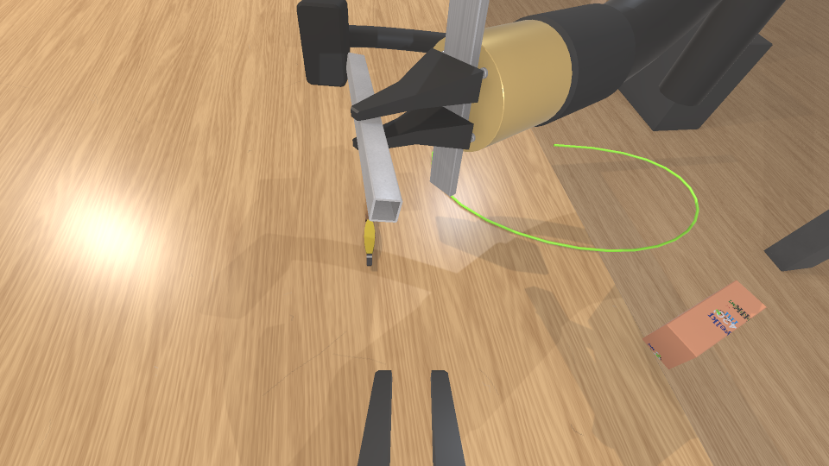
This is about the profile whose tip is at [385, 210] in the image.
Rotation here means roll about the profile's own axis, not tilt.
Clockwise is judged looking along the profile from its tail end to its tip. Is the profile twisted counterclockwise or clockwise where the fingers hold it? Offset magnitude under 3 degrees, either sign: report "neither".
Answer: counterclockwise
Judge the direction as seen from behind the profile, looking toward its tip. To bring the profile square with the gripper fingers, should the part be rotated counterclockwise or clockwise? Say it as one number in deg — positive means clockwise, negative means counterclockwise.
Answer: 11
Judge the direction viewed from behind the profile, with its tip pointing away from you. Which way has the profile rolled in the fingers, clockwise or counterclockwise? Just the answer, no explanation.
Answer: counterclockwise
